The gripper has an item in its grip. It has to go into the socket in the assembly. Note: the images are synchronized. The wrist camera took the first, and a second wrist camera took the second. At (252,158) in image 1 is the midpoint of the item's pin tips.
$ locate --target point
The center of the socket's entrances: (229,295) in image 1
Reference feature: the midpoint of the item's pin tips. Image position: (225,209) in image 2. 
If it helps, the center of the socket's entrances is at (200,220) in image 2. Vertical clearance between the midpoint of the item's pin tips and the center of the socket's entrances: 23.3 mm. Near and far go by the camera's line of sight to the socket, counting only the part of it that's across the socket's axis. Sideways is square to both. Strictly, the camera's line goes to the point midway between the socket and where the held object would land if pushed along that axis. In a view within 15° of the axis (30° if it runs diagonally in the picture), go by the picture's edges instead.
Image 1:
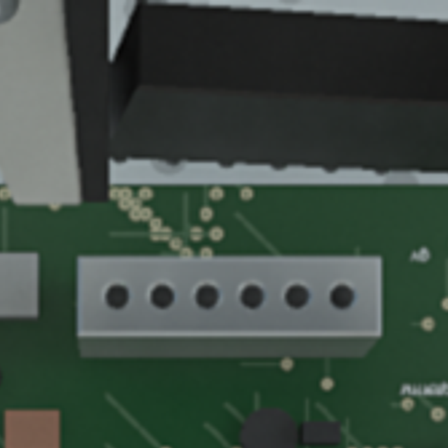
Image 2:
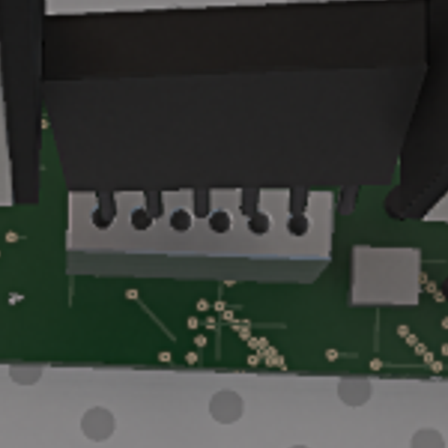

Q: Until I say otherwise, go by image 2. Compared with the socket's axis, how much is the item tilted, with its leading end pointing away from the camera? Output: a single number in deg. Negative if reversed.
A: -4

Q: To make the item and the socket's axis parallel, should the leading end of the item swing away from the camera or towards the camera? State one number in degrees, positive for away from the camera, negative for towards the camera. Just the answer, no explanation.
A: +4

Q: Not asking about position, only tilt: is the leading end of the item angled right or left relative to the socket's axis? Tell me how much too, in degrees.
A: Right, 10 deg

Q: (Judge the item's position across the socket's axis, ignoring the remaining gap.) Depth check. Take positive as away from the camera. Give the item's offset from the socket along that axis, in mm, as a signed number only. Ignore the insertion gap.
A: -6

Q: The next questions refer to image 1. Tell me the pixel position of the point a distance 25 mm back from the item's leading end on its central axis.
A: (333,77)

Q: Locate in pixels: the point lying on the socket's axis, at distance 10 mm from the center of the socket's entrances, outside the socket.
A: (237,269)

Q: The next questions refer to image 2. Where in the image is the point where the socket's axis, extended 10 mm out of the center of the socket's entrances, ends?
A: (211,192)

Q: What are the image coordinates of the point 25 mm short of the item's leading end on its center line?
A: (228,72)

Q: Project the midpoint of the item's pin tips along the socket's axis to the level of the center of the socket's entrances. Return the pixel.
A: (197,271)

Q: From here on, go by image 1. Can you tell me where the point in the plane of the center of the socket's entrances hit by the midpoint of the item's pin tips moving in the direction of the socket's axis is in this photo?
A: (231,236)
